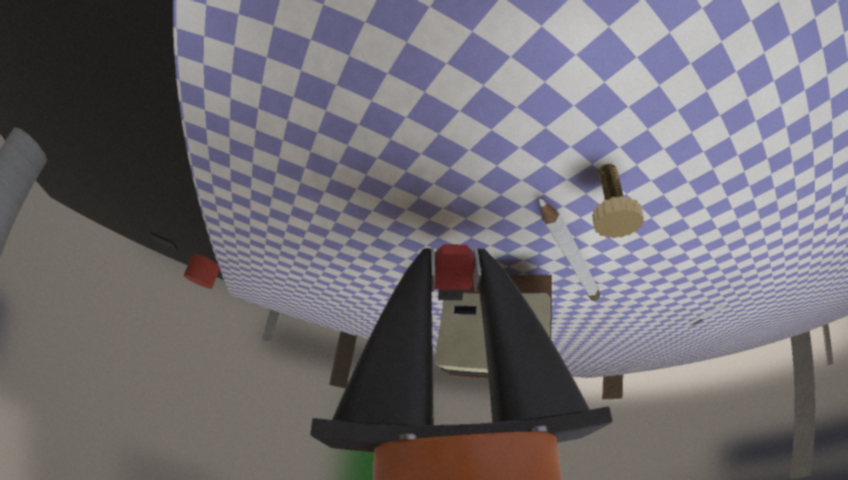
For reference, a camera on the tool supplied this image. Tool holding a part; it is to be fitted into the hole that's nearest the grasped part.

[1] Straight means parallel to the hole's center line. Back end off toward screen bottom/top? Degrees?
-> Toward screen top, 14°
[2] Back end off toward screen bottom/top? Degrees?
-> Toward screen top, 14°
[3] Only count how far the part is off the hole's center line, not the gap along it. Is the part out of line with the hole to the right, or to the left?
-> left
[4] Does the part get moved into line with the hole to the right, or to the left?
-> right
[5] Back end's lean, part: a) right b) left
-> a
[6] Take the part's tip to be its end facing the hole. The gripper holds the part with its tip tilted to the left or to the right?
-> The tip is tilted to the left.
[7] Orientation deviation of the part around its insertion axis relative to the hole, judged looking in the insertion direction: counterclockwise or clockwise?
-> counterclockwise
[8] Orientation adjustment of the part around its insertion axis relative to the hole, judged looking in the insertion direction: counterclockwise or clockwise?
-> clockwise
